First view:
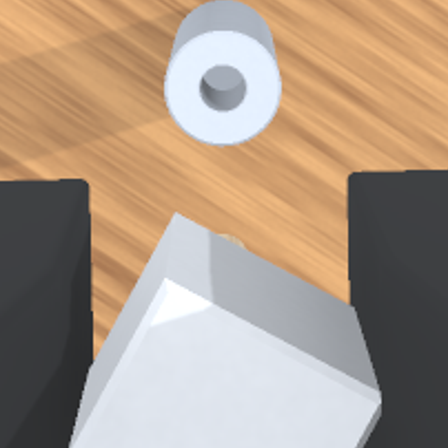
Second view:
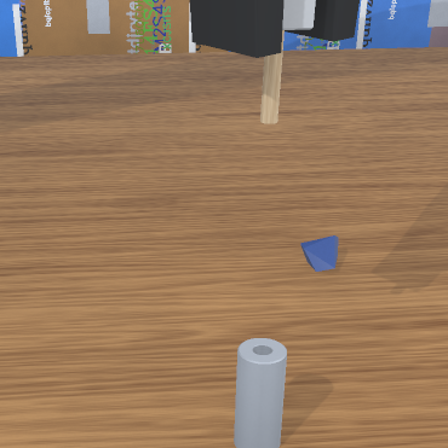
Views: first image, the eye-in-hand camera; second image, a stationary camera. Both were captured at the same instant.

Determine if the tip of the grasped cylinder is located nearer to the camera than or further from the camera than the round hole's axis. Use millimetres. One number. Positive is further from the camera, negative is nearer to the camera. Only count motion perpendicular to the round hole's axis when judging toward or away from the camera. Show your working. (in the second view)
Tip at (268, 121), round hole at (262, 349)
Gap along the axis ≈ 69.0 mm
Pushed straight in, it lands at (256, 346)
Its miss has a component of 2.6 px further from the camera
Scale that way ≈ 1.72 px/mm
Offset = 2.6 / 1.72 = 1.5 mm
Answer: 1.5

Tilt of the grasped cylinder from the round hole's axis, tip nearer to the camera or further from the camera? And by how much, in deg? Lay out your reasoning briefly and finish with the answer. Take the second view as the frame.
If it were straight, the grasped cylinder would be seen about 74° from end-on
It's seen about 73° from end-on
Its back end leans 74 - 73 = 1° nearer to the camera, so its tip points further from the camera
Answer: 1° further

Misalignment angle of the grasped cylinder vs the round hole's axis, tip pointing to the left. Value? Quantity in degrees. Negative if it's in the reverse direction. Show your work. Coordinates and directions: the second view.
Tip at (268, 121)
10 mm back along its center line: (271, 82)
If it were straight, that would be at (270, 82)
The difference has a component of 0.6 px to the right
At about 3.95 px/mm, that's 0.6 / 3.95 = 0.2 mm
Its back end leans asin(0.2 / 10) = 1° that way, so its tip points to the left
Answer: 1

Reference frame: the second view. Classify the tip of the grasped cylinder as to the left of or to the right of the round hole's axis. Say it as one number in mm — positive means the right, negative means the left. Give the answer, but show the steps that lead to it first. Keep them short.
Tip at (268, 121), round hole at (262, 349)
Gap along the axis ≈ 69.0 mm
Pushed straight in, it lands at (256, 346)
Its miss has a component of 6.1 px to the left
Scale that way ≈ 3.33 px/mm
Offset = 6.1 / 3.33 = 1.8 mm
Answer: -1.8
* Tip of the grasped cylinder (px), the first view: (221, 260)
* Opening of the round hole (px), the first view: (222, 89)
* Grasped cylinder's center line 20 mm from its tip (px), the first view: (219, 335)
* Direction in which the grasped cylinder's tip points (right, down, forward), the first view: [-0.01, -0.02, 1.00]
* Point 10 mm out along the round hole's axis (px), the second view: (264, 321)
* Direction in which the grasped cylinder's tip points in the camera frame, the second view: [-0.01, 0.86, 0.52]
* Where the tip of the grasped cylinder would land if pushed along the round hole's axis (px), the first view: (224, 107)

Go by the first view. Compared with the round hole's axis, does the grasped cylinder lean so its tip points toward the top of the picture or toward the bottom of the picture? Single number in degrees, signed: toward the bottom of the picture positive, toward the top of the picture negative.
1

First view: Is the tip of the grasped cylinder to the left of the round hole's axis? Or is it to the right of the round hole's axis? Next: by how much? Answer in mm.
0.2 mm right
